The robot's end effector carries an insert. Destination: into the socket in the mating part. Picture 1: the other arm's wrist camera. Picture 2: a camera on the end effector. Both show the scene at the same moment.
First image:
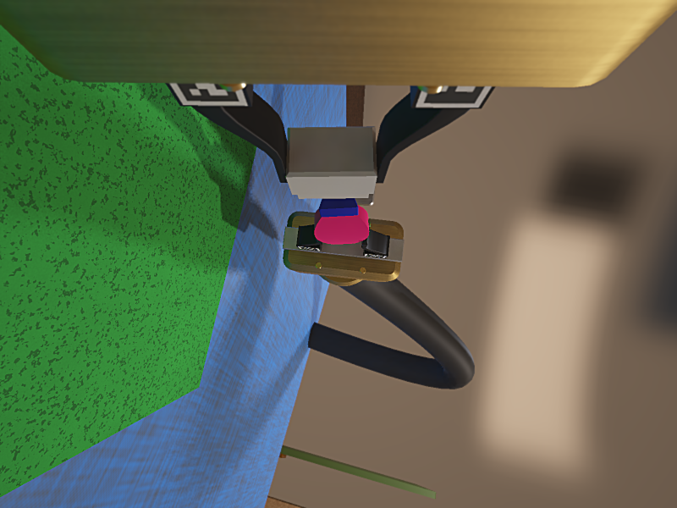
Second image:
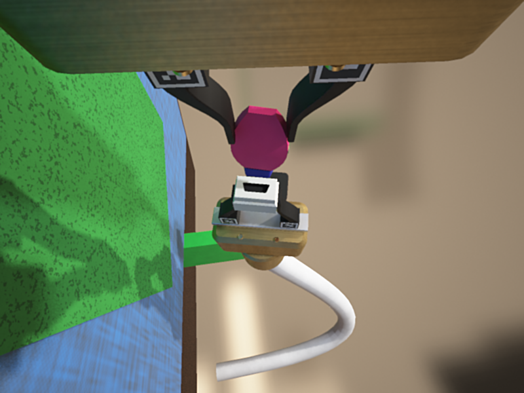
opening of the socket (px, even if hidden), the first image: [333, 180]
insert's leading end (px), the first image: [338, 202]
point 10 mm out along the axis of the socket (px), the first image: [334, 190]
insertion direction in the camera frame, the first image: [-0.02, -0.24, -0.97]
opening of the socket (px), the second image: [255, 187]
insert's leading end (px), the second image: [257, 172]
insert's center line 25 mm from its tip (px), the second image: [259, 149]
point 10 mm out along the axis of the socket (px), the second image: [255, 181]
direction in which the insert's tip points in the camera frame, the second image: [-0.05, 0.43, 0.90]
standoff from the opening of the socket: 19.5 mm
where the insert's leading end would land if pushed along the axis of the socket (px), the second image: [258, 185]
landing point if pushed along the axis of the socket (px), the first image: [337, 184]
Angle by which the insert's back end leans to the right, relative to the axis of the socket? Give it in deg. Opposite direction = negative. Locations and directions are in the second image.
3
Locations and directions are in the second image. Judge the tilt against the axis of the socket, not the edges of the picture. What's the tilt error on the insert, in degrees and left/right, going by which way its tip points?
3° left
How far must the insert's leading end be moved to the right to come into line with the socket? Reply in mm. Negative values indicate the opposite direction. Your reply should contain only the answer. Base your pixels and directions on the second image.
-1.7
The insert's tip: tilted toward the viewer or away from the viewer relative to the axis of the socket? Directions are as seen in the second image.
toward
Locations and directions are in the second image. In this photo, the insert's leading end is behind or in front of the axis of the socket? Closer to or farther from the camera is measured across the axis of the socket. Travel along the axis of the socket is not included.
behind
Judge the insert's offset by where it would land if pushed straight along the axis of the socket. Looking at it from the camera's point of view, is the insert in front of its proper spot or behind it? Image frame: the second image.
behind
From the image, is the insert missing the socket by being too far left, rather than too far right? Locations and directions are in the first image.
No
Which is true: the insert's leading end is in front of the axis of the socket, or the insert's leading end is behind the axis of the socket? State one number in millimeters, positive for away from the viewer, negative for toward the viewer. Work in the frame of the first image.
-1.7
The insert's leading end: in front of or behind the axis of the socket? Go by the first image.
in front
